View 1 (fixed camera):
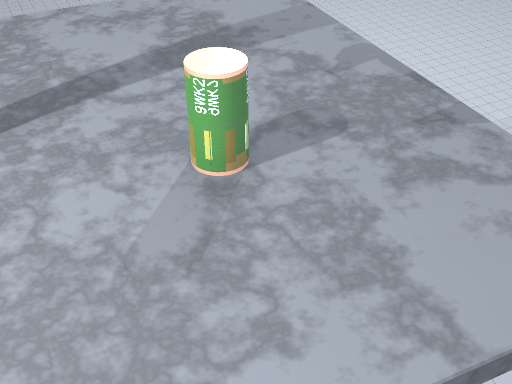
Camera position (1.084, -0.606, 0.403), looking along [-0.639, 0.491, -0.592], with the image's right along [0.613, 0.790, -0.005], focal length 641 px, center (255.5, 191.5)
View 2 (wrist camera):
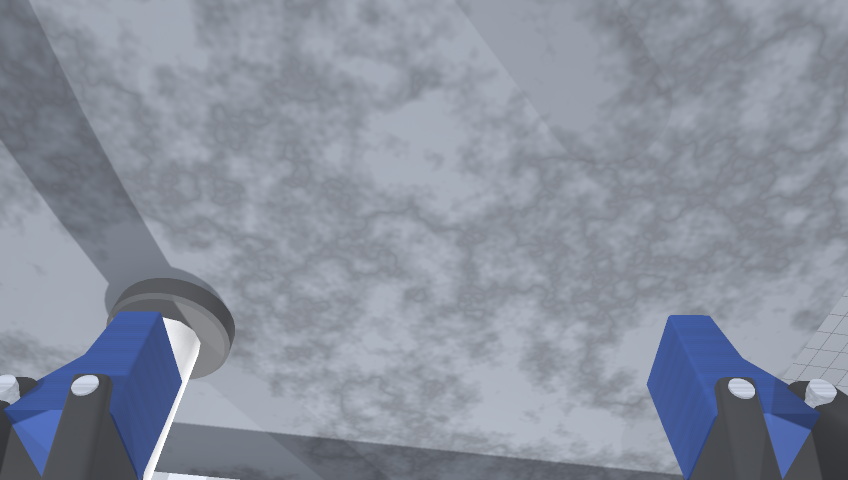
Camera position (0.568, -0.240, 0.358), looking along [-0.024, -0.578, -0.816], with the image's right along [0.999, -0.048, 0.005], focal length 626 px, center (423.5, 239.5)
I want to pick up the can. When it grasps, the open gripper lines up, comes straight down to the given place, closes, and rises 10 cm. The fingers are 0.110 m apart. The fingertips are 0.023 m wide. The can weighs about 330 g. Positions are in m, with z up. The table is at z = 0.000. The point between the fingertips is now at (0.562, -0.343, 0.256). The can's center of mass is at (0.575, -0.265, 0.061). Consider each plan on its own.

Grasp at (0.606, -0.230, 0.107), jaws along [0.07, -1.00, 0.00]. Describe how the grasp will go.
A finger hits the can on the way in.

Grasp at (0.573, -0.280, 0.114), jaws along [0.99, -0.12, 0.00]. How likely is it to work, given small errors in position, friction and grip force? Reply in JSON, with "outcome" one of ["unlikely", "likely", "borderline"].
{"outcome": "likely"}

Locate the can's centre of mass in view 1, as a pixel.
(218, 112)

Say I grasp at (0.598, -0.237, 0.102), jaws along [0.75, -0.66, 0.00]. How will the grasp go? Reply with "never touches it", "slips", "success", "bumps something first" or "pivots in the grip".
slips

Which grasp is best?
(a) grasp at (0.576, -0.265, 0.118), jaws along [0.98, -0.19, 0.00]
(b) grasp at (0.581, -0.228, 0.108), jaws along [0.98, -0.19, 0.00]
(a)

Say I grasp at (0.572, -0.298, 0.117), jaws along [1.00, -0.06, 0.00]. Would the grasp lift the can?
No.

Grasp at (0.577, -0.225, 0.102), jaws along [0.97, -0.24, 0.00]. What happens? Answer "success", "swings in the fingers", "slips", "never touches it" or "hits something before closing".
slips

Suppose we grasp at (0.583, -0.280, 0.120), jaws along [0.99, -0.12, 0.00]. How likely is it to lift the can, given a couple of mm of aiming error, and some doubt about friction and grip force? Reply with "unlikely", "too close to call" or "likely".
too close to call
